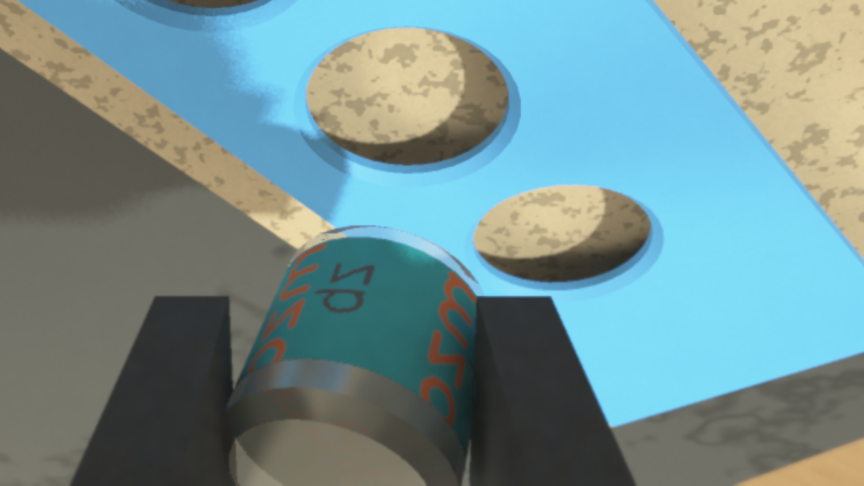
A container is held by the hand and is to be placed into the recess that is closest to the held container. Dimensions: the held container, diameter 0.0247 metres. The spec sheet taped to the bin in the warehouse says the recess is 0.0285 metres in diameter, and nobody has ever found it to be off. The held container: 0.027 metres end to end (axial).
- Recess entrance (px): (406, 113)
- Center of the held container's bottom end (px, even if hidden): (389, 292)
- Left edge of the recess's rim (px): (304, 111)
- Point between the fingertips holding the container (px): (353, 388)
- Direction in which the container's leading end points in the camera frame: [0.25, -0.56, 0.79]
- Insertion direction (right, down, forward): [0.05, -0.71, 0.70]
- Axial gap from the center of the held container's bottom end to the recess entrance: 26.8 mm
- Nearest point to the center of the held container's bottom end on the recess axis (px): (403, 275)
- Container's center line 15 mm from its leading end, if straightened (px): (385, 409)

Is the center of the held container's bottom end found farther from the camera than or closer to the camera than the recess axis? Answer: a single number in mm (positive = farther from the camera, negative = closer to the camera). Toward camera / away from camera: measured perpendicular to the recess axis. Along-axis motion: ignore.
3.6

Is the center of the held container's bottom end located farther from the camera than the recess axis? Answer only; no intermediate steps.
Yes

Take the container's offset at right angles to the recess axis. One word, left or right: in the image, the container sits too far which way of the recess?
left

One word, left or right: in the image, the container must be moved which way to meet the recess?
right

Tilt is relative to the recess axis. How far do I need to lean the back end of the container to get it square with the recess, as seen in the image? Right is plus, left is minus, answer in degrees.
11°

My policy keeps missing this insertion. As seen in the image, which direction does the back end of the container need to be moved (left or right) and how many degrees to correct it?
Right, 11 degrees

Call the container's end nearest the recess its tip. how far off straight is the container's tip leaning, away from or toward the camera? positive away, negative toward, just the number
+10°

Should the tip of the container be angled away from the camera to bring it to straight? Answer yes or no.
no
